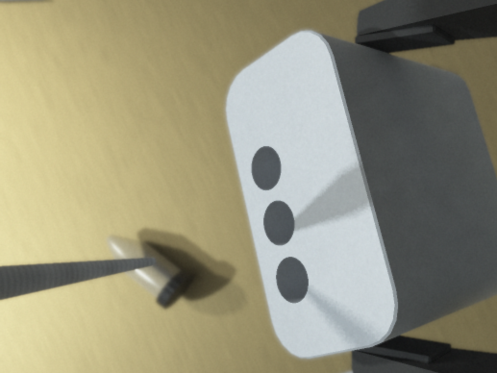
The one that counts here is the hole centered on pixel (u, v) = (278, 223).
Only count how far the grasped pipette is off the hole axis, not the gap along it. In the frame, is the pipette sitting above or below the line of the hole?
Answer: Below
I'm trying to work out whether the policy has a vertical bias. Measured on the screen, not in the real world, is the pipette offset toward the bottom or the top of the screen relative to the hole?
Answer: Bottom
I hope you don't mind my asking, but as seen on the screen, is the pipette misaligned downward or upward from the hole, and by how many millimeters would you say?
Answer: Downward, 4 mm
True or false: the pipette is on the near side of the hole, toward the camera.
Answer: False
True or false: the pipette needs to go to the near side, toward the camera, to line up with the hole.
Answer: True
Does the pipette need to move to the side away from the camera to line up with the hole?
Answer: No
